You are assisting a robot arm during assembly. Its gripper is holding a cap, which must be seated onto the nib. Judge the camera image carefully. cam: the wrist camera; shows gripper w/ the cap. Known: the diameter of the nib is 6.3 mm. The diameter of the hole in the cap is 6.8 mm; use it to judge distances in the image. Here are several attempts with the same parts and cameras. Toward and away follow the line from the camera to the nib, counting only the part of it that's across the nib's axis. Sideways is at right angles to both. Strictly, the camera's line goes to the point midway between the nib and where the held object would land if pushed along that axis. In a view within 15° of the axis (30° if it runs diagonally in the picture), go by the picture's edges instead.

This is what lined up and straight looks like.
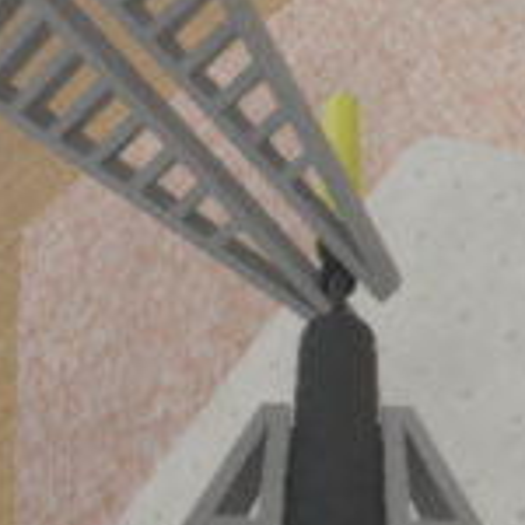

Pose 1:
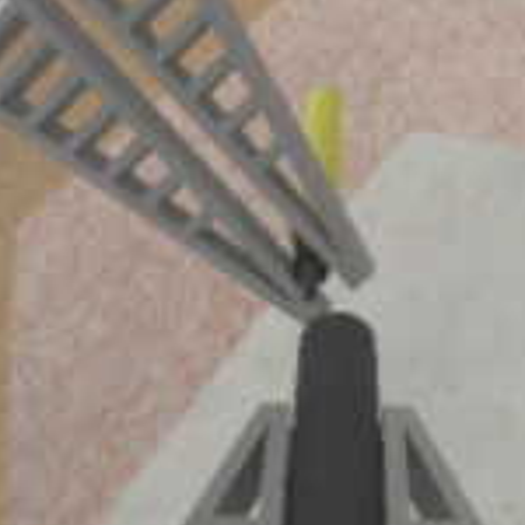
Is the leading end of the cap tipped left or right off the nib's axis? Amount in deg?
0°
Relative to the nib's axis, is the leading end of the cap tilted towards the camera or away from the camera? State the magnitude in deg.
0°
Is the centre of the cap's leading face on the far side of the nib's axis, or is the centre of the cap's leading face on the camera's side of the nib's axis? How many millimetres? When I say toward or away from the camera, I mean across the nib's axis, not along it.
1.4 mm to the far side
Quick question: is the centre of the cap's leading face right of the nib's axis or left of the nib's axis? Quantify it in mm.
4.3 mm right
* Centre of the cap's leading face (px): [337, 345]
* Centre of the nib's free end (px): [309, 297]
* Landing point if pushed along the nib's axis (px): [338, 307]
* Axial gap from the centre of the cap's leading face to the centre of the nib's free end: 11.8 mm

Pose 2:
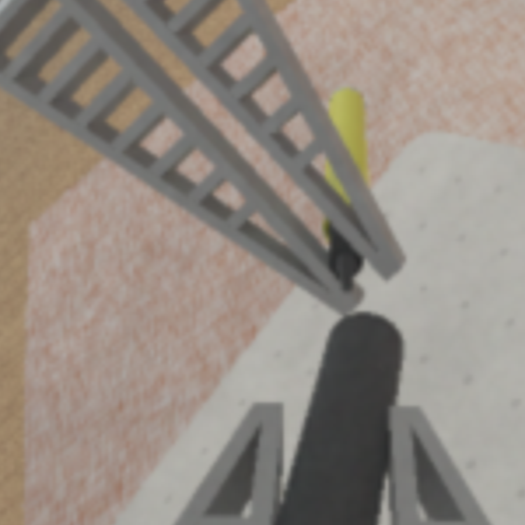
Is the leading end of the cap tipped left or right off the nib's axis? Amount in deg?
6° right
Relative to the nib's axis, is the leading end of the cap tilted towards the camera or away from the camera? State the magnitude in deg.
0°
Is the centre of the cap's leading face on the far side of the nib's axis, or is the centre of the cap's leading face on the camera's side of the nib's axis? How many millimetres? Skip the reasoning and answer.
1.6 mm to the camera's side
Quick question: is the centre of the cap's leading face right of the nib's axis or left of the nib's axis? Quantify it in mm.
2.6 mm right
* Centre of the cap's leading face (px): [365, 345]
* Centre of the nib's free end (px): [346, 286]
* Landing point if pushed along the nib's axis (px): [363, 277]
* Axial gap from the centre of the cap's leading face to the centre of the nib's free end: 23.0 mm

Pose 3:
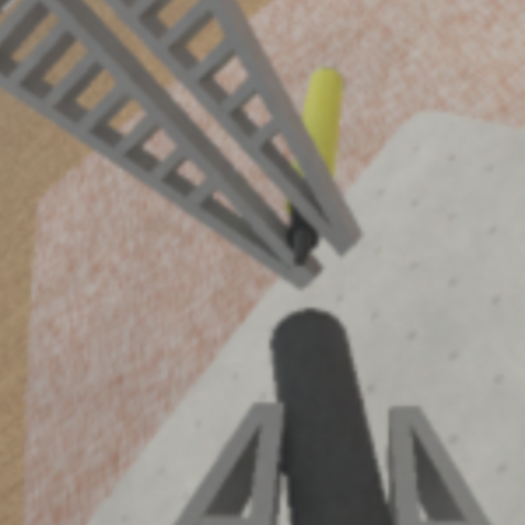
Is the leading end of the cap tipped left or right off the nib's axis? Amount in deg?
8° left
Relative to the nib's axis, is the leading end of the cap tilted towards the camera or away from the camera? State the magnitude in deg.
1° away
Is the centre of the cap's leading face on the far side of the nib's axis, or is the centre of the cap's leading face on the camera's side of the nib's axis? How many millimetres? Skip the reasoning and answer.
1.7 mm to the camera's side
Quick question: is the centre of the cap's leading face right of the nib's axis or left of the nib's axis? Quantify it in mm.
2.8 mm right
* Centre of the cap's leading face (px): [308, 342]
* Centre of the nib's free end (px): [300, 261]
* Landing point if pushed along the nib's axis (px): [318, 254]
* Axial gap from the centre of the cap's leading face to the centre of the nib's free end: 29.4 mm

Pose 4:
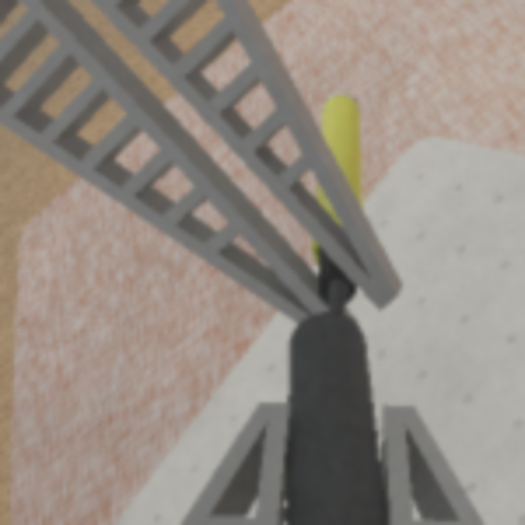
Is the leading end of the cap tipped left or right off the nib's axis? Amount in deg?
2° left
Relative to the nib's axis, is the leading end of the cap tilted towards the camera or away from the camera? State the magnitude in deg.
0°
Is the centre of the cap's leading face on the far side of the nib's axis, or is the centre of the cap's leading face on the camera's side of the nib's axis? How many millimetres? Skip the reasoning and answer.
0.6 mm to the far side
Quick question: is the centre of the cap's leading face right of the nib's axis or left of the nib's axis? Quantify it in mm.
1.2 mm left
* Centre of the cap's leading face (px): [327, 346]
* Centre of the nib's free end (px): [337, 317]
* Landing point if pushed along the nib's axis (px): [328, 321]
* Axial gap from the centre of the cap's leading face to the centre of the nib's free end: 7.6 mm

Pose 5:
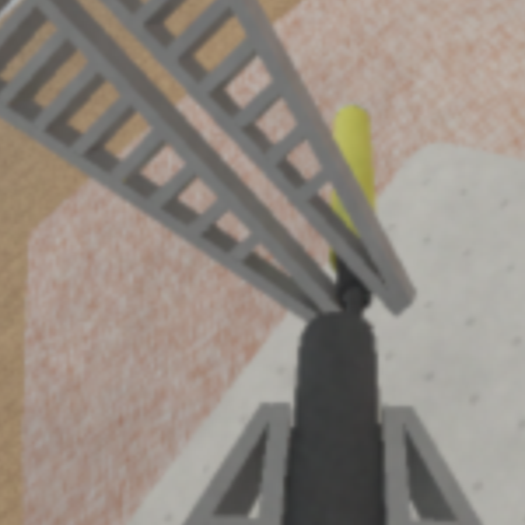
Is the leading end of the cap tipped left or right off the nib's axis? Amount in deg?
0°
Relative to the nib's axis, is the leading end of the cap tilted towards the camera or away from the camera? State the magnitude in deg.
0°
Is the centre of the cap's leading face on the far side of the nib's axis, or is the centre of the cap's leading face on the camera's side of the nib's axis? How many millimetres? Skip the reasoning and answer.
4.0 mm to the camera's side
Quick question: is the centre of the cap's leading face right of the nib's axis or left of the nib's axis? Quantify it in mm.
2.5 mm left
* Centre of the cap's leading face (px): [337, 345]
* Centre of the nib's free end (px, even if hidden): [355, 324]
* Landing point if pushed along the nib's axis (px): [338, 299]
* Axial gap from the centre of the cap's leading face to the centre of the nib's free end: 14.4 mm

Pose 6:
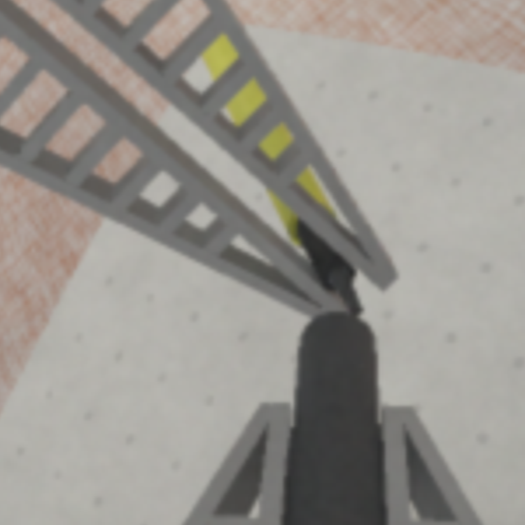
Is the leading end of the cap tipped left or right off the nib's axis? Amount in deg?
11° right
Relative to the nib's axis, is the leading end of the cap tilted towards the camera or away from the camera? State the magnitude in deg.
15° away
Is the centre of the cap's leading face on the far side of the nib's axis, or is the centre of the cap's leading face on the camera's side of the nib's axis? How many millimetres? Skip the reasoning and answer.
4.1 mm to the camera's side
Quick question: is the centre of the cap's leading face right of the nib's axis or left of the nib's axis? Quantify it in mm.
4.6 mm left
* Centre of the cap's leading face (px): [337, 345]
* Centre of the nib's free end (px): [357, 311]
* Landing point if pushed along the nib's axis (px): [318, 305]
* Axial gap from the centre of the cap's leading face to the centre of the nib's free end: 9.9 mm

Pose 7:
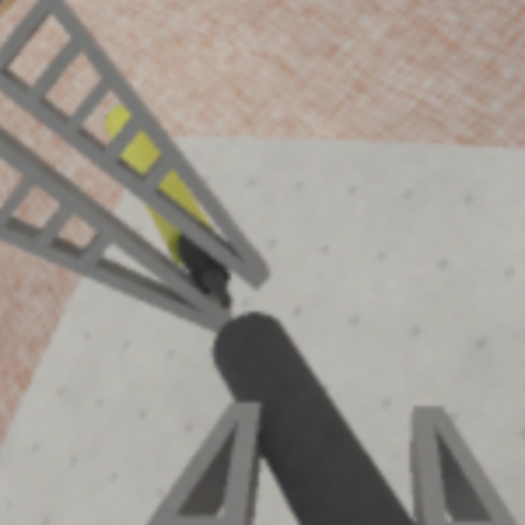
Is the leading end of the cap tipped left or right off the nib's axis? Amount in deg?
0°
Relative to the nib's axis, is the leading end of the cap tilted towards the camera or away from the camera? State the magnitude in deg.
2° towards
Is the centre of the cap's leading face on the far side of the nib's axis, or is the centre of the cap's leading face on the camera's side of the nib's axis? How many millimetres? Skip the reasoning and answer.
1.9 mm to the camera's side
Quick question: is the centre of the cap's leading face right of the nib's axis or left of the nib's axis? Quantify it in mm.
0.3 mm left
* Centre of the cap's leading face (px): [249, 346]
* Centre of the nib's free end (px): [227, 302]
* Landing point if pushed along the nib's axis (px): [219, 294]
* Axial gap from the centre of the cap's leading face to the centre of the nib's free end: 18.0 mm
